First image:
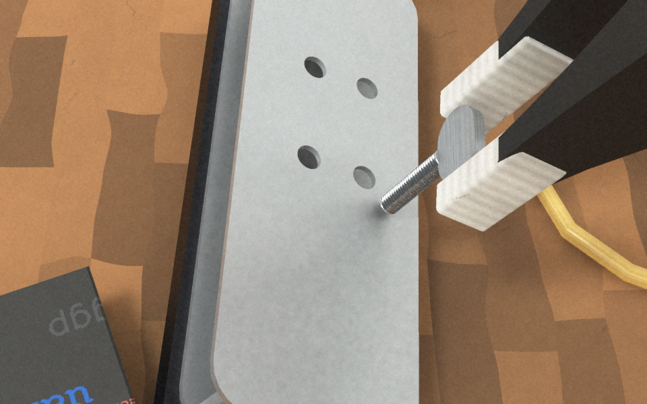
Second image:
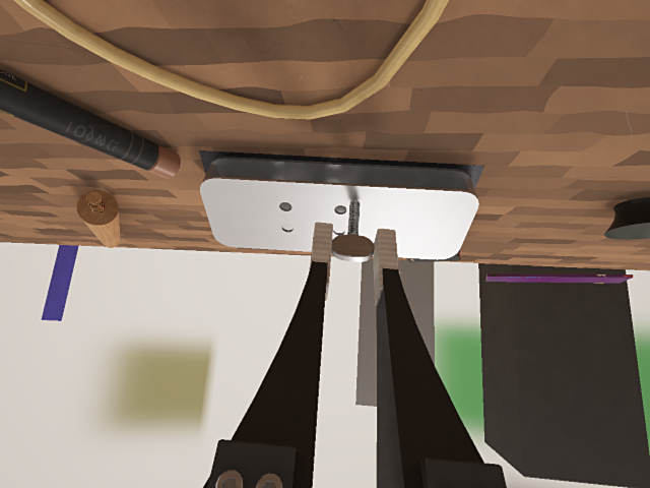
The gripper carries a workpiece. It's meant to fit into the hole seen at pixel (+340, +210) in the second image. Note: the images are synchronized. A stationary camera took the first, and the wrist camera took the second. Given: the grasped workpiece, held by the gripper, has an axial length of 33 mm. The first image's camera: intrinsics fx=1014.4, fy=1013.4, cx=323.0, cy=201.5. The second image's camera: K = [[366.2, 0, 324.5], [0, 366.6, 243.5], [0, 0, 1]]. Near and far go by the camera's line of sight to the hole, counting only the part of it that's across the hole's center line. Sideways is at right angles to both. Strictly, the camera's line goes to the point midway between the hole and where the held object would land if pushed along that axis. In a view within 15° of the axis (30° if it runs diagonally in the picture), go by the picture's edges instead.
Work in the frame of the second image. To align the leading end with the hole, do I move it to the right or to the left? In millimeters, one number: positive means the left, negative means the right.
+7
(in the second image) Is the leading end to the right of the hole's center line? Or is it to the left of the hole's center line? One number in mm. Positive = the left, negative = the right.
-7
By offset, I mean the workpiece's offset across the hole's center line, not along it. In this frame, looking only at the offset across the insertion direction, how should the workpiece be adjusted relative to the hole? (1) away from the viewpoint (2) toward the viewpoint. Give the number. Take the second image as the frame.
1
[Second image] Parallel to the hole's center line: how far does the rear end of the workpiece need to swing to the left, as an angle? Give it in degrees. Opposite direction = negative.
-2
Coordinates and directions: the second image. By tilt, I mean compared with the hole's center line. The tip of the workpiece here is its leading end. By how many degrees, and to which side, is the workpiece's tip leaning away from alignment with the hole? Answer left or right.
2 degrees, right
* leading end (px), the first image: (388, 205)
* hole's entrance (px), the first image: (364, 177)
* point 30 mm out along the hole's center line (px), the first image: (440, 110)
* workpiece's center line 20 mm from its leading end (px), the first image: (440, 162)
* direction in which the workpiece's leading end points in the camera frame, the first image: [-0.52, 0.46, 0.72]
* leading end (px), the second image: (354, 203)
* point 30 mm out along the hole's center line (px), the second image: (338, 258)
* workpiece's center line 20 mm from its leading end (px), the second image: (353, 235)
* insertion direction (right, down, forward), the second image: [0.06, -0.75, 0.66]
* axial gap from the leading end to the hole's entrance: 1 mm
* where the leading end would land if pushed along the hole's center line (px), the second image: (355, 201)
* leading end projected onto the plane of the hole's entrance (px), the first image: (384, 208)
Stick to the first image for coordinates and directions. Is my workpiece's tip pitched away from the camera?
No.
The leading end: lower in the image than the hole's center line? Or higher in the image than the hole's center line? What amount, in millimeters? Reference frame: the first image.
8 mm lower
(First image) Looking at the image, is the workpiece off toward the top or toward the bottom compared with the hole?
It's off toward the bottom of the image.
